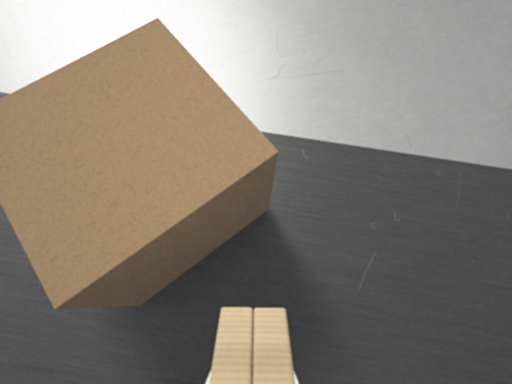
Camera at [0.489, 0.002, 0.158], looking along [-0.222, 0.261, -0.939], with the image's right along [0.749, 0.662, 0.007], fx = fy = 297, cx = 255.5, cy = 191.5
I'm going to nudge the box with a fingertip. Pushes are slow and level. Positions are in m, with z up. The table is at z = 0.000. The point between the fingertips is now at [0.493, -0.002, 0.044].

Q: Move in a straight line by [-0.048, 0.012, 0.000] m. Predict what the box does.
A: It slides along with almost no turn.

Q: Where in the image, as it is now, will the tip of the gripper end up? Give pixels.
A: [183, 207]

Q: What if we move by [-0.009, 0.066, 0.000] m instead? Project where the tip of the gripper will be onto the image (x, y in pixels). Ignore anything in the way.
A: [343, 172]

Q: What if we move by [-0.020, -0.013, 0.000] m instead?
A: [185, 306]

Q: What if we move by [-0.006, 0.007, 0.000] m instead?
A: [252, 289]

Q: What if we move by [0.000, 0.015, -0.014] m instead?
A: [277, 286]

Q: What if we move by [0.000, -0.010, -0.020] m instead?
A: [237, 333]
